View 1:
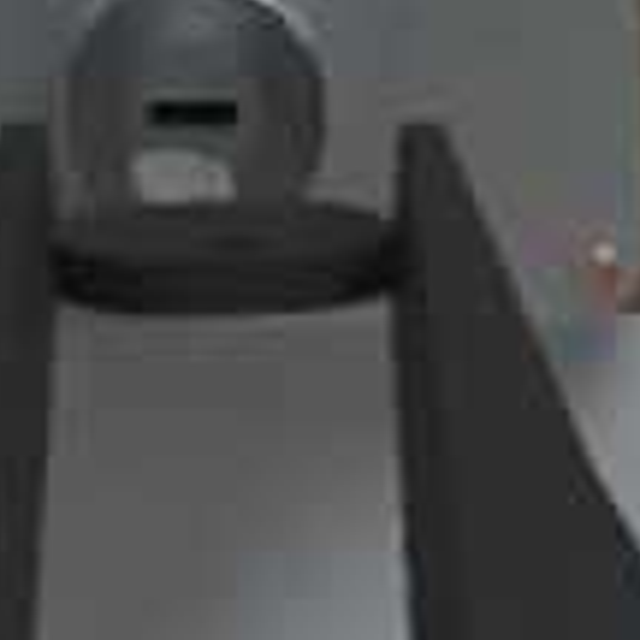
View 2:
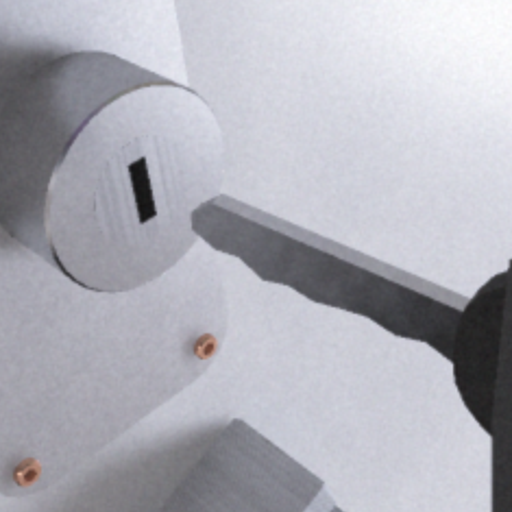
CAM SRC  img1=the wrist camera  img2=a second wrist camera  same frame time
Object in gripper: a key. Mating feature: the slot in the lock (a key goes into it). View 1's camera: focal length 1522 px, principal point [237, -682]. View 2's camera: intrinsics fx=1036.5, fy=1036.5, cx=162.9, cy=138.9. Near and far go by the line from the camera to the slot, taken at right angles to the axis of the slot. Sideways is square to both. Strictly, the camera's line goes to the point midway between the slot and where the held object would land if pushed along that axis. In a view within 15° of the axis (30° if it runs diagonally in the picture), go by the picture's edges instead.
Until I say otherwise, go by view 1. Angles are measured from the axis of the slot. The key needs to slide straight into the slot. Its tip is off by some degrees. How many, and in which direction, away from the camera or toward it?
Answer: 13 degrees, away from the camera.
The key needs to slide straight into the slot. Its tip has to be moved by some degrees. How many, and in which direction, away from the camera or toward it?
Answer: 13 degrees, toward the camera.
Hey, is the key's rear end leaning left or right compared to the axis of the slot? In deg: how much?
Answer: 6° right
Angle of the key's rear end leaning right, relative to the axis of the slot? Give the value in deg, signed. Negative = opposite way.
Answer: 6
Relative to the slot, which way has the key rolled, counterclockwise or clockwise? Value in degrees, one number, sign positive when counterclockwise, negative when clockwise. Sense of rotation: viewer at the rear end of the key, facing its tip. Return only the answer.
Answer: 0
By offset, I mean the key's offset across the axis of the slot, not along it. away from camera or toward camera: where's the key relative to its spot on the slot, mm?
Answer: away from camera, 0.8 mm
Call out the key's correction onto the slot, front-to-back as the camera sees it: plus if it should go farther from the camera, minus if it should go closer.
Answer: -0.8 mm
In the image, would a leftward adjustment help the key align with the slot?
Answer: No
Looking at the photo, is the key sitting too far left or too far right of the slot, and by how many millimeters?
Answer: Too far left, 1.5 mm
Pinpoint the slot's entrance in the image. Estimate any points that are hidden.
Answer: [192, 114]
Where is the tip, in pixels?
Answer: [171, 163]
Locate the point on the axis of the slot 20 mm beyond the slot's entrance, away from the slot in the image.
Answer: [186, 195]
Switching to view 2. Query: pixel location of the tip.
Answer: [196, 216]
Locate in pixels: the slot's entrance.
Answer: [142, 190]
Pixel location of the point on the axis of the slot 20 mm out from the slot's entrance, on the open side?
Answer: [259, 258]
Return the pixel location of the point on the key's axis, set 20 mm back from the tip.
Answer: [358, 288]
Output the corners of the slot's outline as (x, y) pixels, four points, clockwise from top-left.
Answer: [127, 165], [144, 155], [156, 214], [140, 224]
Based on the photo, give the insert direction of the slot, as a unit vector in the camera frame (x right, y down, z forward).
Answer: [-0.62, -0.32, 0.72]
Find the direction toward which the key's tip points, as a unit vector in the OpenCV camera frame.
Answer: [-0.79, -0.32, 0.53]
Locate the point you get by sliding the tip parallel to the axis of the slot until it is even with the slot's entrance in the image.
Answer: [135, 181]
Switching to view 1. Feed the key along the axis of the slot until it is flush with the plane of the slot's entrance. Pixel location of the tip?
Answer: [176, 121]
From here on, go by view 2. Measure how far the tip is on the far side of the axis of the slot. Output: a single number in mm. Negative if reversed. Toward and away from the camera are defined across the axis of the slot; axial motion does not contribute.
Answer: -1.7
